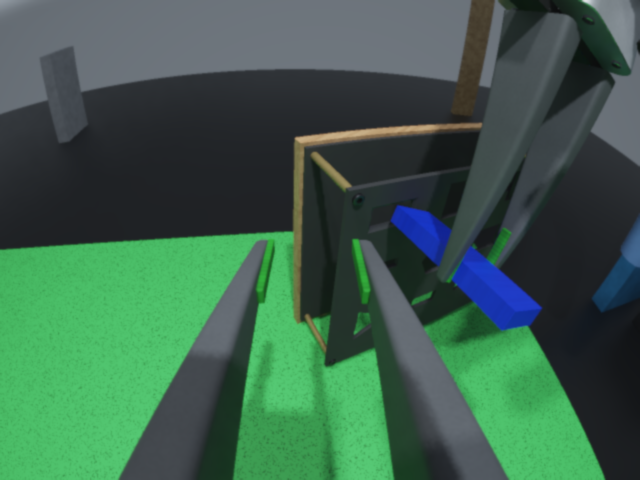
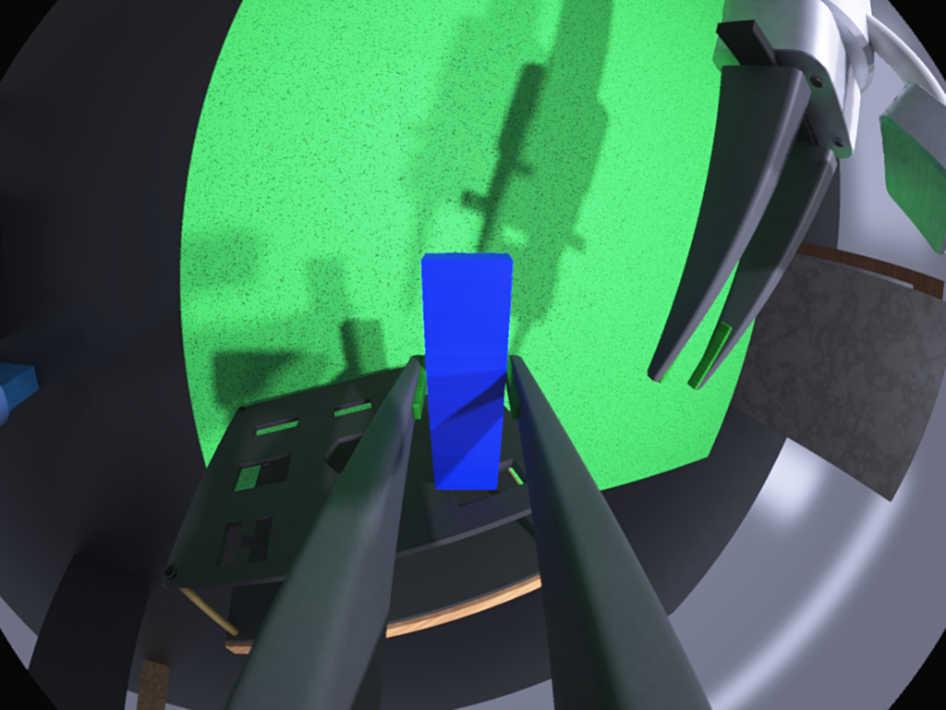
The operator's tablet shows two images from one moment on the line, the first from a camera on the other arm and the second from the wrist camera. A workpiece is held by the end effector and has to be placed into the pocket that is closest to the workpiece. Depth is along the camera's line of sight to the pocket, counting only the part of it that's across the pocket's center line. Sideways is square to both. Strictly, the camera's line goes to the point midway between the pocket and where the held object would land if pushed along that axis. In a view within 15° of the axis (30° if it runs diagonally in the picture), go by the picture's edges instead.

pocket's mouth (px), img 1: [393, 215]
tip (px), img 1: [410, 216]
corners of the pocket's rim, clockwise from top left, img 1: [374, 210], [415, 200], [410, 219], [371, 230]
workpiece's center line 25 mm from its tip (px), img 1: [436, 238]
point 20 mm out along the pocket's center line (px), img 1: [415, 236]
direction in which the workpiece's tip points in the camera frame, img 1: [-0.34, -0.51, 0.79]
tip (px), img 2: [466, 480]
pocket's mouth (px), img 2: [487, 481]
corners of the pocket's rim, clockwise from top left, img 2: [451, 482], [511, 462], [524, 480], [461, 502]
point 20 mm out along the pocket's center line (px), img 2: [482, 444]
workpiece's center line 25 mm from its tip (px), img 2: [466, 435]
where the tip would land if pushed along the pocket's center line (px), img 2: [467, 488]
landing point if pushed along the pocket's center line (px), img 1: [406, 212]

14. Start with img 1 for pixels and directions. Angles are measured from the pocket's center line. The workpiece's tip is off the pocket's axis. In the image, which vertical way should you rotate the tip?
Up

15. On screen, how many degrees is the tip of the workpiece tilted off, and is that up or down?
2°, down

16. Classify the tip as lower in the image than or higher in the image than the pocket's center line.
higher

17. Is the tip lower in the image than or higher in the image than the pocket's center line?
higher

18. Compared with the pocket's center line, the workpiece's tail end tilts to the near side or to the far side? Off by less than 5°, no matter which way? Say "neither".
near side

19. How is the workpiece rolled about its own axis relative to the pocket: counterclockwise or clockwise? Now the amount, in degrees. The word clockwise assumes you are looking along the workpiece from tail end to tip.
19° clockwise

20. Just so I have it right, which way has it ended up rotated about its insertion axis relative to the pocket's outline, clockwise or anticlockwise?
Clockwise

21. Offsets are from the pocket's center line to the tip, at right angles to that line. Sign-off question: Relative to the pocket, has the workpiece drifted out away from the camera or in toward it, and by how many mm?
Out away from the camera, 6.6 mm

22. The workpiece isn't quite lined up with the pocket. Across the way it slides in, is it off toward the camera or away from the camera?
away

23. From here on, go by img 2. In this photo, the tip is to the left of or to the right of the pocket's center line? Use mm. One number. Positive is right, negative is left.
-8.6

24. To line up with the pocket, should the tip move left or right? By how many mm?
8.6 mm right
